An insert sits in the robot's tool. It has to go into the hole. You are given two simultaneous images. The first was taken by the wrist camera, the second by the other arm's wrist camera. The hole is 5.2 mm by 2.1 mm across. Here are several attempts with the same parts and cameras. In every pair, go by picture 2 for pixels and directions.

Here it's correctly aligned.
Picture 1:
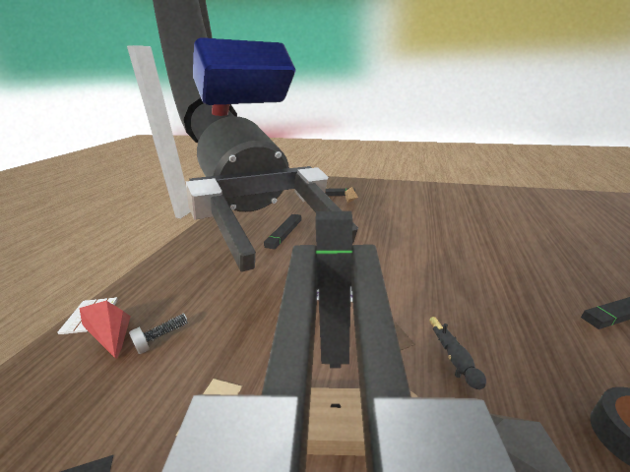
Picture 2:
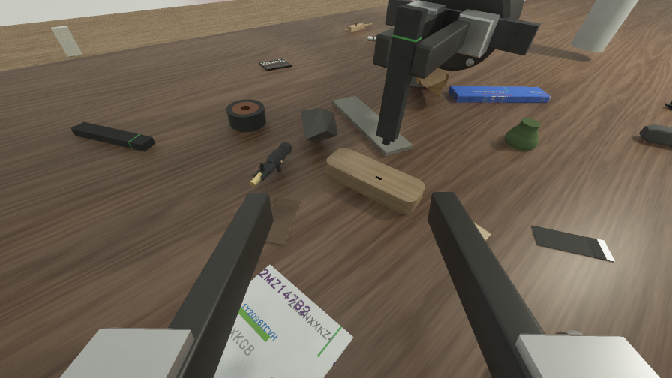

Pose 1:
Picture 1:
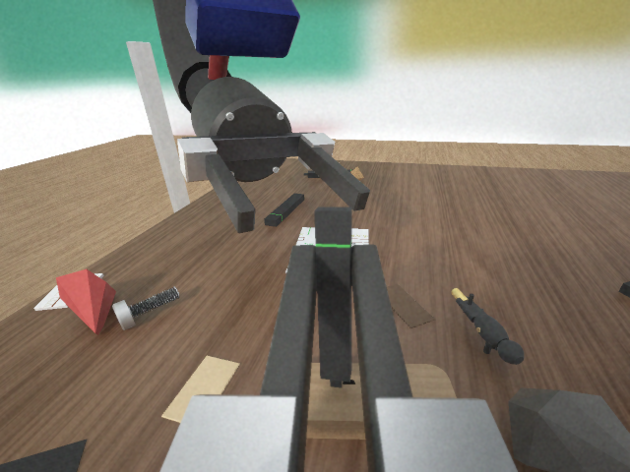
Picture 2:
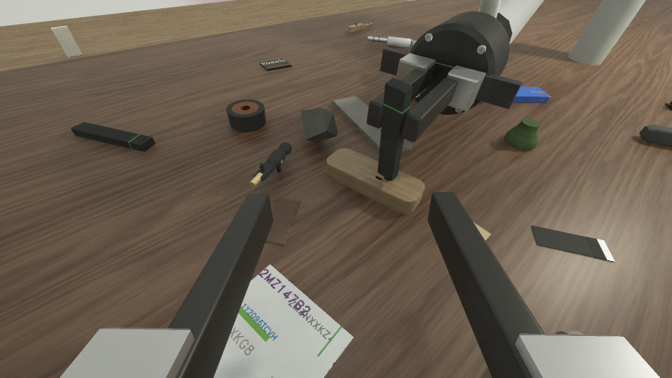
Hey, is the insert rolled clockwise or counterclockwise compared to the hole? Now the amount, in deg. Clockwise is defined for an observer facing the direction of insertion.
8° clockwise
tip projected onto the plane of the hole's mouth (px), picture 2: (386, 179)

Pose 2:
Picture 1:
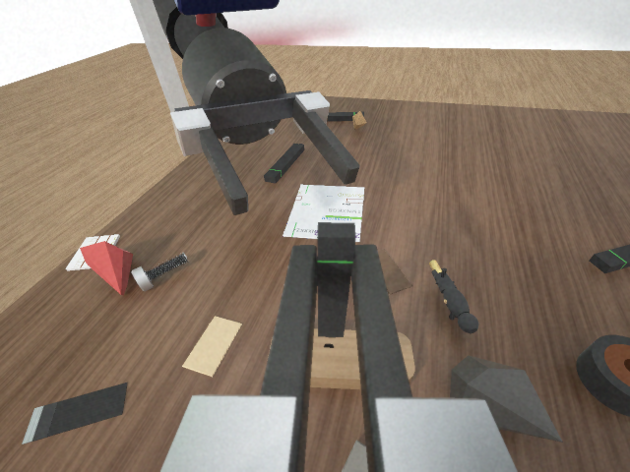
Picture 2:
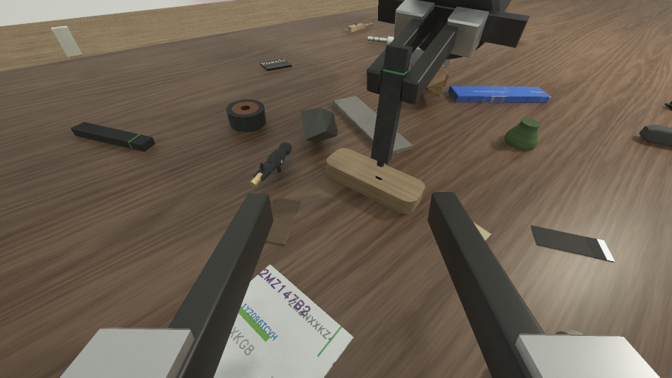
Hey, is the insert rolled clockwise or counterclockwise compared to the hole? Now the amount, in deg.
2° counterclockwise
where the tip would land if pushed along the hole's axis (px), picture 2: (377, 177)
